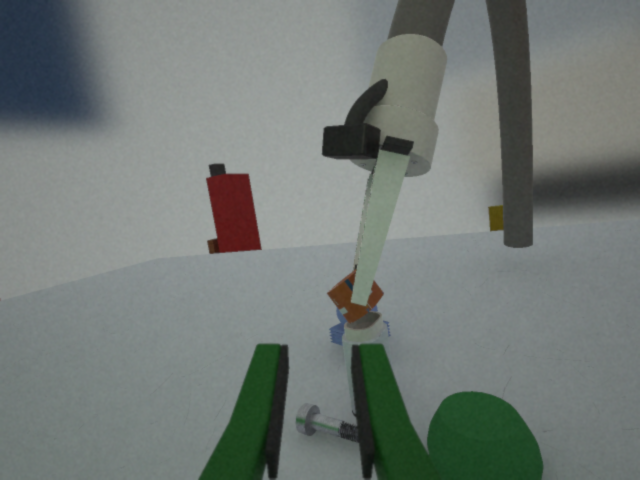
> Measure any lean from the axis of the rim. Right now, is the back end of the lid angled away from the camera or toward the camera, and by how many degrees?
Away from the camera, 10 degrees
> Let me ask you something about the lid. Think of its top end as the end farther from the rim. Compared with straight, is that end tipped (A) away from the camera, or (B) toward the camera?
A
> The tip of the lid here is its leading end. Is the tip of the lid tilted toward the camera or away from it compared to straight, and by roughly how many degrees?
Toward the camera, 10°
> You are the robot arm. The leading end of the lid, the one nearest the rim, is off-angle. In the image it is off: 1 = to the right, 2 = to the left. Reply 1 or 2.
1
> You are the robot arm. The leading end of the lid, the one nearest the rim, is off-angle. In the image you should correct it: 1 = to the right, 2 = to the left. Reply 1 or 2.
2
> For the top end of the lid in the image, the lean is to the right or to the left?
left
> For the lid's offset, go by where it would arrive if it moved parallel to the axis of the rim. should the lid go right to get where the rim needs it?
no
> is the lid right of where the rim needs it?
yes
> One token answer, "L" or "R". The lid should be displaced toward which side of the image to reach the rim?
L
